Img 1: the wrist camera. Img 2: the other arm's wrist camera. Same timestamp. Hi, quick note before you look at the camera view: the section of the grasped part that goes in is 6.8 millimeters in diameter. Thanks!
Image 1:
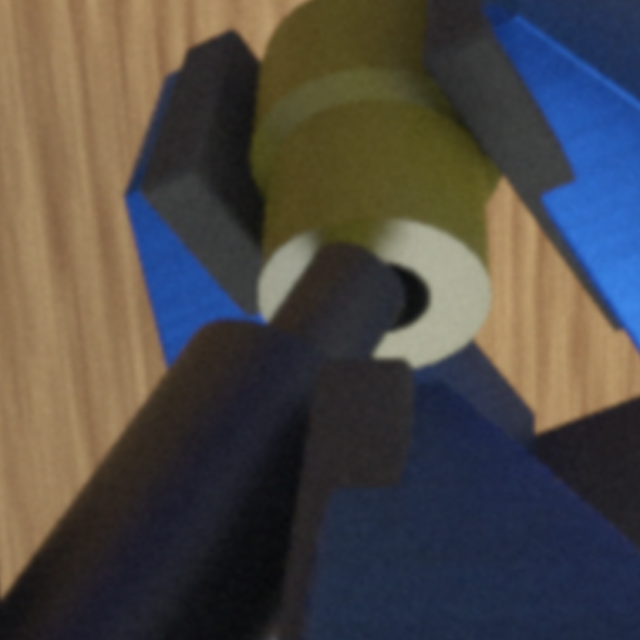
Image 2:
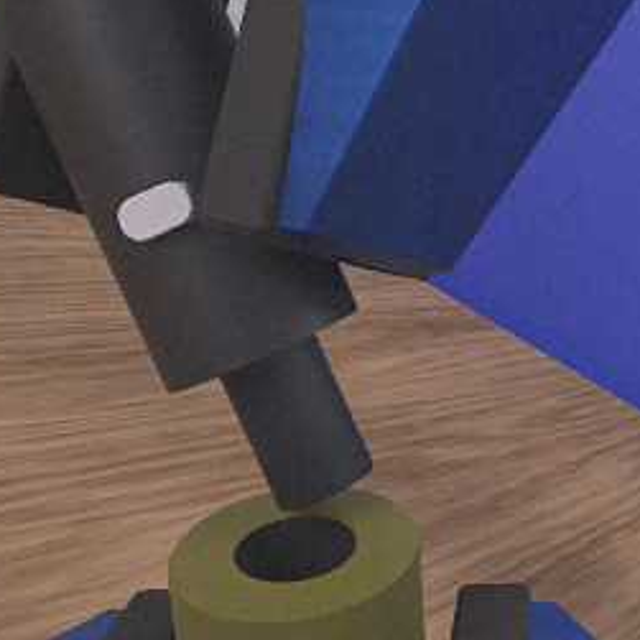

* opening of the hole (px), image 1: [375, 298]
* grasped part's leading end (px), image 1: [359, 278]
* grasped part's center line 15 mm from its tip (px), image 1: [241, 461]
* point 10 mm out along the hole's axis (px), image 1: [371, 424]
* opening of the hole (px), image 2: [295, 547]
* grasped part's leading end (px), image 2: [327, 488]
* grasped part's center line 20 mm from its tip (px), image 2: [203, 212]
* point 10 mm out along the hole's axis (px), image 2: [282, 405]
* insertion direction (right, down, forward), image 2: [0.02, 0.95, 0.30]
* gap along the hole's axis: 1.9 mm
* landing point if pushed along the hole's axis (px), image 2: [330, 513]
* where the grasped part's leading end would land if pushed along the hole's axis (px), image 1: [360, 255]
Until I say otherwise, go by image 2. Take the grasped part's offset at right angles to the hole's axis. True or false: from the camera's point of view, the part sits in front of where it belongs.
False
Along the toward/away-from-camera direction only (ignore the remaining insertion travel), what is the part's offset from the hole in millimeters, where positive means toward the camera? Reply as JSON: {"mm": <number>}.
{"mm": -3.7}
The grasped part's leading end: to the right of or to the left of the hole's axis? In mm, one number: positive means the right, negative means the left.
2.4
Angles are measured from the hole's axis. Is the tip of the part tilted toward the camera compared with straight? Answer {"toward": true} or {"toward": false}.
{"toward": true}
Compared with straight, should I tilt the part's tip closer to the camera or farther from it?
Farther from the camera.
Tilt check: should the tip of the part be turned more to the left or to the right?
left
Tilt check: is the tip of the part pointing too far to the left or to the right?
right
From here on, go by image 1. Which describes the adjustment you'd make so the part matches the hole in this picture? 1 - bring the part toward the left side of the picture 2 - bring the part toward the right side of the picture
2
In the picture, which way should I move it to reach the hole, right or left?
right
